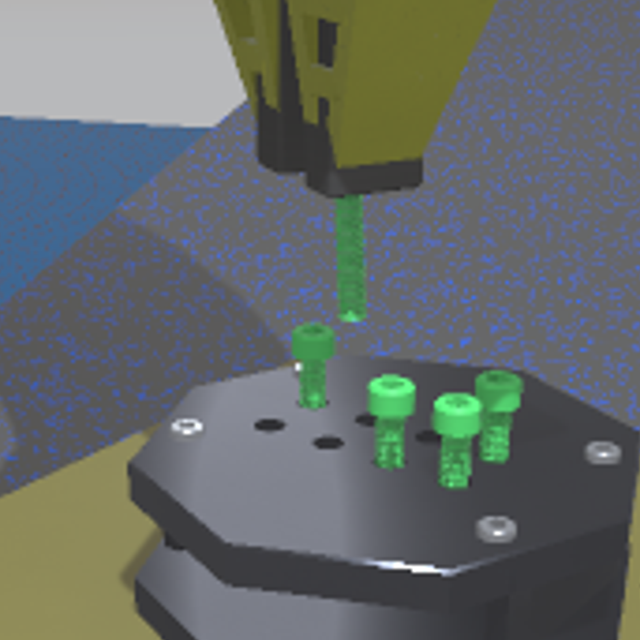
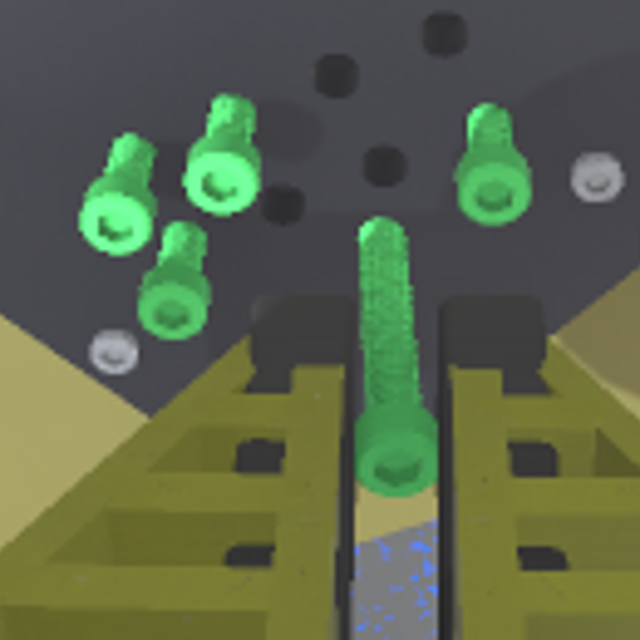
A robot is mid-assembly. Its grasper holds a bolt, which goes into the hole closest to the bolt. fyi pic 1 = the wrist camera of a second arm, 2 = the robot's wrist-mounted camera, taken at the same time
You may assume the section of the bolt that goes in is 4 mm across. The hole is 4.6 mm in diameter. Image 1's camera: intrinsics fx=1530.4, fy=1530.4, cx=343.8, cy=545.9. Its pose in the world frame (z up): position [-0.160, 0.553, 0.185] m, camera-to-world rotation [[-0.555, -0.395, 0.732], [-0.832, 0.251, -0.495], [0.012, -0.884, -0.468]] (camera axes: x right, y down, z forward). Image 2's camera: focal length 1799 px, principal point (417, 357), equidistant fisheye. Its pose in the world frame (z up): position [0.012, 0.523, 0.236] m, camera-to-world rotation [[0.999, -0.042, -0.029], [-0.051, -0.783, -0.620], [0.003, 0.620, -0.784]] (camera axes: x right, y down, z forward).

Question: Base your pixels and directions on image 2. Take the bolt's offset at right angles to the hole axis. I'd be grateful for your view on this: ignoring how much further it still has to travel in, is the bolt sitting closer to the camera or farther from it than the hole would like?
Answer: closer

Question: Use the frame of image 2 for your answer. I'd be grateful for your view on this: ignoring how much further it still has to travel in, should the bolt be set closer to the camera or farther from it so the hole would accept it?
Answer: farther

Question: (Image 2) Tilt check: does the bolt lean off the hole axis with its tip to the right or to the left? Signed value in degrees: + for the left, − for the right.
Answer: 2.9

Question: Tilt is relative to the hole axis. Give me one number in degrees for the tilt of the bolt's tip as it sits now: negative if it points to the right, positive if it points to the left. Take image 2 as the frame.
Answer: +2.9°
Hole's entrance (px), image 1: (370, 419)
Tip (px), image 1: (352, 317)
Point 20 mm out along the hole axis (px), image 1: (373, 285)
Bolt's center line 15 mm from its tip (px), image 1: (349, 208)
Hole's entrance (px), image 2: (384, 166)
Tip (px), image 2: (381, 236)
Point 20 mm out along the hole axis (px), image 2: (381, 297)
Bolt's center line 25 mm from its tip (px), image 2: (395, 430)
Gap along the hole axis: 1.6 cm
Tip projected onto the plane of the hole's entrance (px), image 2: (383, 135)
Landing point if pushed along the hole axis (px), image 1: (350, 424)

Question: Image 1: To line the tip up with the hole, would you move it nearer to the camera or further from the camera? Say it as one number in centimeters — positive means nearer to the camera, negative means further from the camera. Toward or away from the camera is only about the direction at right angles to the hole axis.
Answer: -0.2
